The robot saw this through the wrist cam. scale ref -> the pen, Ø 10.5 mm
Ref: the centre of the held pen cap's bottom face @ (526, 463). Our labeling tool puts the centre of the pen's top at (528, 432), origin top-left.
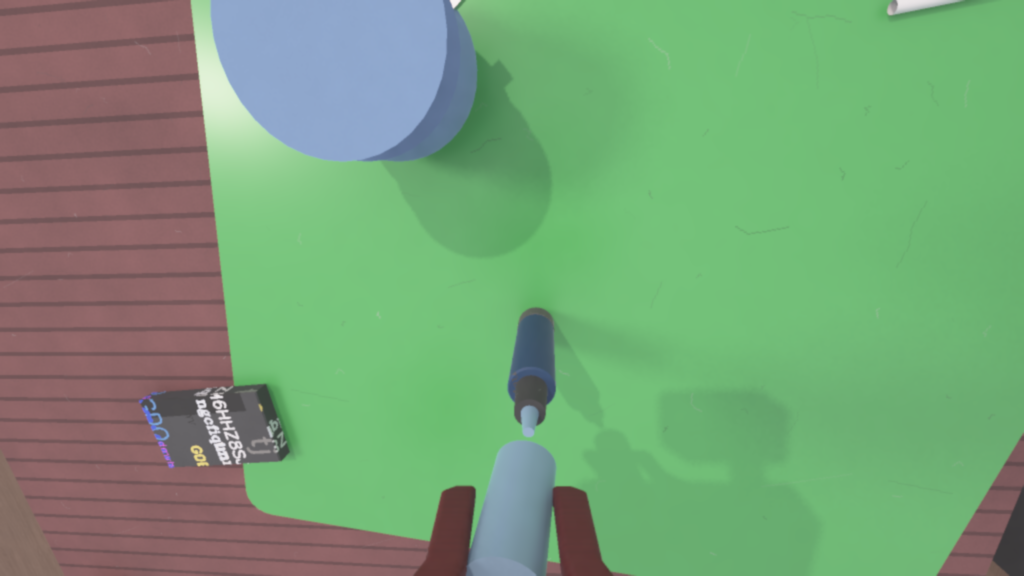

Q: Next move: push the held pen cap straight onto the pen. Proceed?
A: Not yet. Tilt the held pen cap's tail end 5.1 degrees right and 3.9 degrees toward the camera, pivoting on its leading end. Then push it straight on.
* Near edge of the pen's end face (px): (528, 427)
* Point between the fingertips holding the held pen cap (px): (514, 492)
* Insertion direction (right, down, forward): [0.08, -0.30, 0.95]
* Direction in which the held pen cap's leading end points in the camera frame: [0.18, -0.36, 0.92]
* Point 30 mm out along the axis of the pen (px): (521, 527)
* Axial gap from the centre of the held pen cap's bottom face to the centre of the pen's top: 11.7 mm
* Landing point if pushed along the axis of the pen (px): (528, 433)
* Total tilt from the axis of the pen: 6.5 degrees
